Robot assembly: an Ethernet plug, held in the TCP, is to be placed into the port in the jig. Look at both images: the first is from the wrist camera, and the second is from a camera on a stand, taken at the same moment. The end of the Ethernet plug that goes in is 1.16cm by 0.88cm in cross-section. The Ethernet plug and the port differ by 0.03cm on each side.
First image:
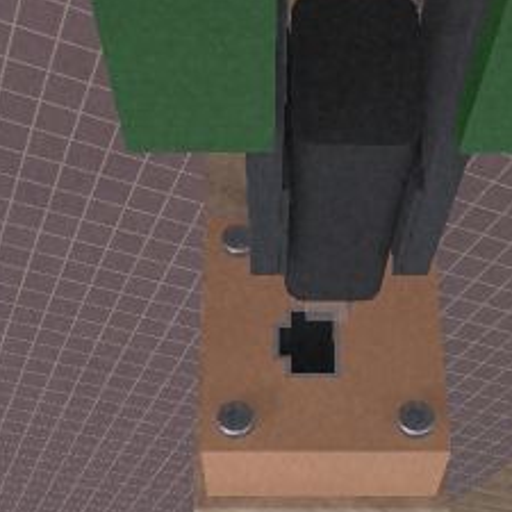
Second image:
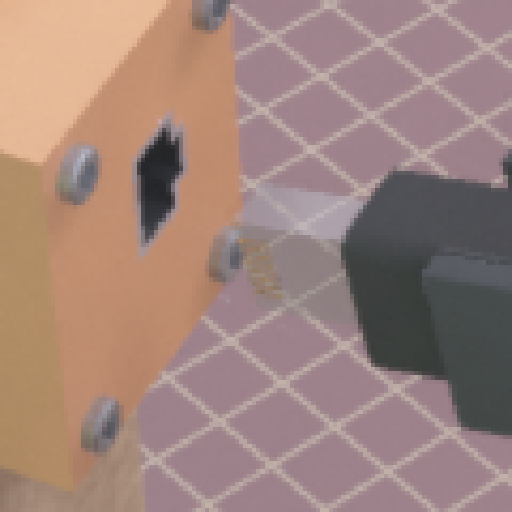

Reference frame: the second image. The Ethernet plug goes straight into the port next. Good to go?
Not yet. Swing the Ethernet plug's tail end 7 degrees down in the image and 9 degrees away from the camera, pivoting on its tip. Shift the Ethernet plug 3 mm up in the image. Then slide it straight in.
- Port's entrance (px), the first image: (312,342)
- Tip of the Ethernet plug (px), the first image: (326,287)
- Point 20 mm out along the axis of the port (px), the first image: (317,269)
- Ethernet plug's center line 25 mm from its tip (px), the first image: (336,208)
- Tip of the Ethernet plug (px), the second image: (257,245)
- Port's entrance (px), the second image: (155,185)
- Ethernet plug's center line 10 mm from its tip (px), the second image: (340,260)
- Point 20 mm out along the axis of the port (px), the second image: (326,242)
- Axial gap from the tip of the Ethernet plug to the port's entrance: 13 mm
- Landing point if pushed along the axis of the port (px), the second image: (148,208)
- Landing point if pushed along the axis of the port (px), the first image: (322,332)

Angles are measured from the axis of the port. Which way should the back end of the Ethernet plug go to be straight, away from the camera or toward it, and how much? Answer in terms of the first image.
Away from the camera, 11 degrees.

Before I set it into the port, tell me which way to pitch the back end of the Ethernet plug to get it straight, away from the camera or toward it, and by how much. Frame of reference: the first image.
Away from the camera by 11°
